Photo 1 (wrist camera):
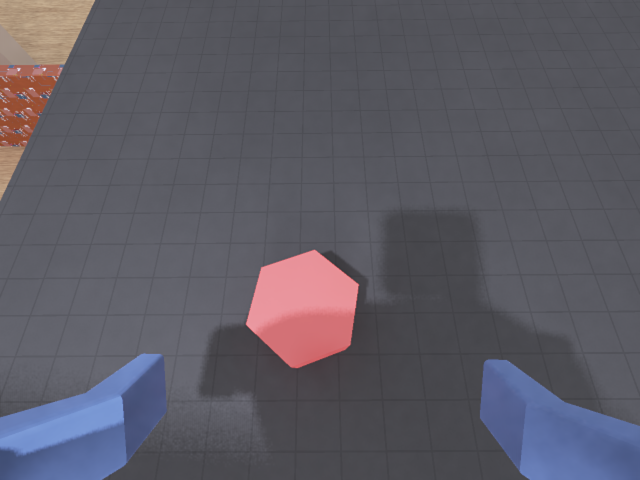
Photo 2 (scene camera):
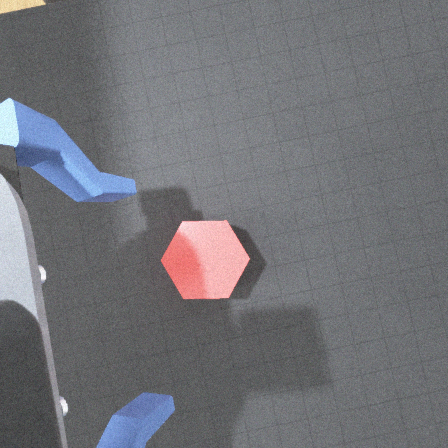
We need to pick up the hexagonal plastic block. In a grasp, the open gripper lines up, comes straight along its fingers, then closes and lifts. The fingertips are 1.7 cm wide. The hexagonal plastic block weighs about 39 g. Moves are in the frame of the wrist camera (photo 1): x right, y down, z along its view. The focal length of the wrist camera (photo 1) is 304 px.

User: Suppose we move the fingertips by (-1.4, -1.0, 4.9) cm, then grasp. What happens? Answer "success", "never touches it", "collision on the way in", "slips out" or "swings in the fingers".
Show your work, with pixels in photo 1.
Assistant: Open fingertips: (189, 306) and (386, 309)
Their height above the table: 2.0 cm
Way in: clear.
The fingers overlap it by 1.7 cm from their tips.
Width at the pads: 4.1 cm
Once gripped, the pads press on it head-on.
Weight: about 39 g
Center of mass: (305, 311)
The pads can hold that.
Answer: success
